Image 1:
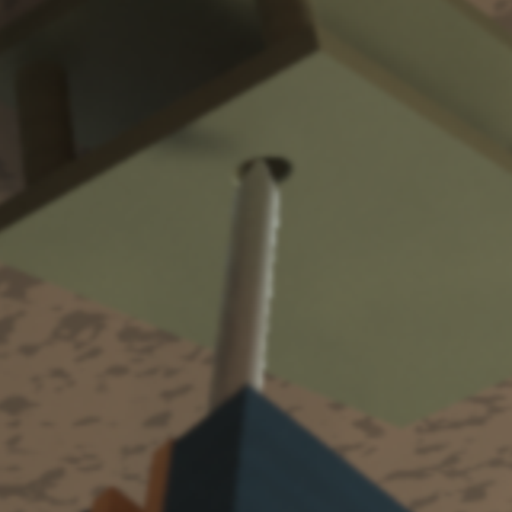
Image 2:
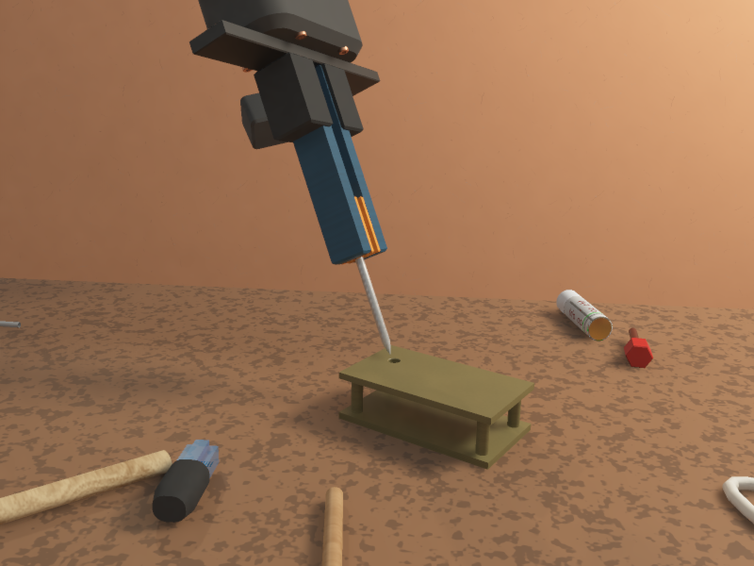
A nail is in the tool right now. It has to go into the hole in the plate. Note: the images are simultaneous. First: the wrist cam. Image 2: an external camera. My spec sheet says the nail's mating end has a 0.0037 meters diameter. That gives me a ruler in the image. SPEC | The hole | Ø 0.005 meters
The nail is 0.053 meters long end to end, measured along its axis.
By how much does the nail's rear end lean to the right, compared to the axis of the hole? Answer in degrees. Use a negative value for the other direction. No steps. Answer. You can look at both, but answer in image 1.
-9

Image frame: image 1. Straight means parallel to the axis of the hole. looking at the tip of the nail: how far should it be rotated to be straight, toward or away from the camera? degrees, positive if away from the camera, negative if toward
-27°

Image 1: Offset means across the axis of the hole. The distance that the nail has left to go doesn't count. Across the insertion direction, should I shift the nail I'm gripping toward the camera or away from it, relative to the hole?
I should shift it away from the camera.

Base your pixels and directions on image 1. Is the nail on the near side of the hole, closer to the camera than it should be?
Yes
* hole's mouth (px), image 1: [262, 173]
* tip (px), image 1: [260, 160]
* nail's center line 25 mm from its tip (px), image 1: [240, 342]
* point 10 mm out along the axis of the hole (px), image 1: [280, 272]
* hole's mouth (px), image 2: [394, 360]
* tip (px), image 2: [390, 354]
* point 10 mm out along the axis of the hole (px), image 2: [394, 338]
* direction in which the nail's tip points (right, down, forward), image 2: [0.31, 0.95, -0.09]
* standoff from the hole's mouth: 1.2 mm
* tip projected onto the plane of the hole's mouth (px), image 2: [390, 357]
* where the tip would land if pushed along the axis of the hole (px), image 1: [258, 148]
